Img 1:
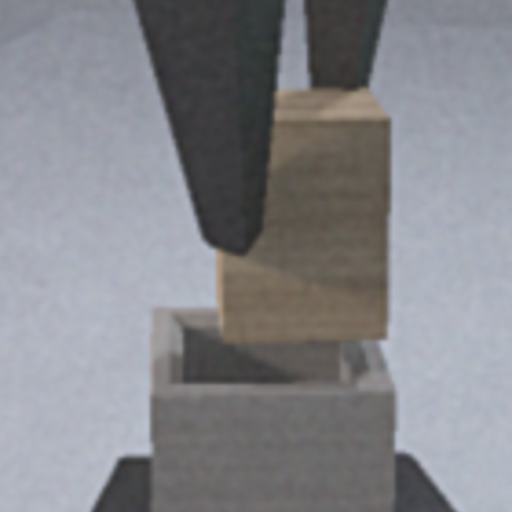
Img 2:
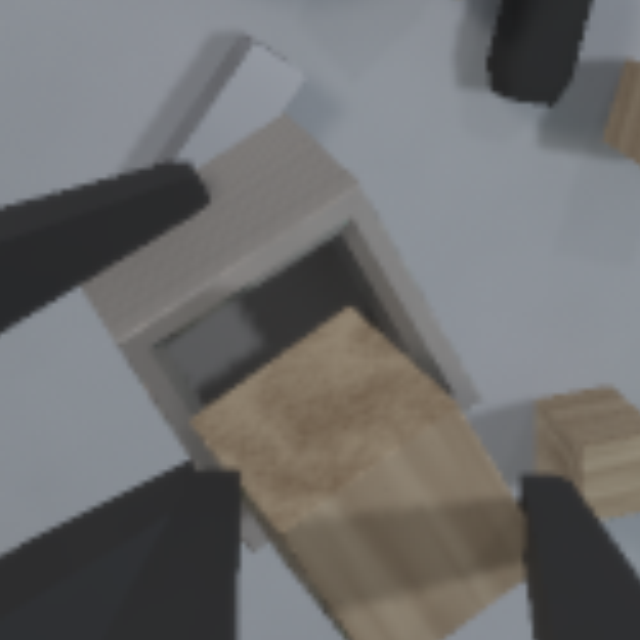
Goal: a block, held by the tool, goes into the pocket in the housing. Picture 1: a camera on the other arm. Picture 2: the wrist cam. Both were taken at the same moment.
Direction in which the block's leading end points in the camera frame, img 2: [-0.32, -0.25, 0.91]
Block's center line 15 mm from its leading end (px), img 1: (298, 191)
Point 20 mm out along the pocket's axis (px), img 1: (266, 183)

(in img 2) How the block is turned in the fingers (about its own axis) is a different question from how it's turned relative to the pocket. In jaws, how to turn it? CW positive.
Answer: +32°

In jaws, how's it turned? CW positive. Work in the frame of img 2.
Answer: -32°
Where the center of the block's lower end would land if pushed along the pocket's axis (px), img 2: (300, 415)
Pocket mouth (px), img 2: (305, 373)
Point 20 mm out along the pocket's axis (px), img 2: (375, 460)

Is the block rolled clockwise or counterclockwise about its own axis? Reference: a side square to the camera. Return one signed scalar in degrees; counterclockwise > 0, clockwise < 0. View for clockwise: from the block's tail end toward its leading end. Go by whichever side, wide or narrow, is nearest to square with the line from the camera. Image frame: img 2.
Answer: -9
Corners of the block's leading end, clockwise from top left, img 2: (188, 419), (348, 305), (437, 448), (282, 561)

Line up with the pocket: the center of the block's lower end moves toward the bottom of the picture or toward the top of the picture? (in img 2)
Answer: Up
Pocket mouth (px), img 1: (265, 345)
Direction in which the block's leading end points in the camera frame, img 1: [0.02, 0.97, 0.23]

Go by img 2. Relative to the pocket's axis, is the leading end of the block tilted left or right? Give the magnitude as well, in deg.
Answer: 3° left
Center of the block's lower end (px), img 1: (297, 316)
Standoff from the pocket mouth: 4.5 mm
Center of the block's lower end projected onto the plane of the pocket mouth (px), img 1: (297, 353)
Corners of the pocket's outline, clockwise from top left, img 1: (181, 316), (340, 314), (358, 376), (183, 379)
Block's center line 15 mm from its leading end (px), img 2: (374, 498)
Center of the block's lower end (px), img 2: (315, 434)

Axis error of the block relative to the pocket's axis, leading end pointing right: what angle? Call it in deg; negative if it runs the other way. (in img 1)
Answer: 0
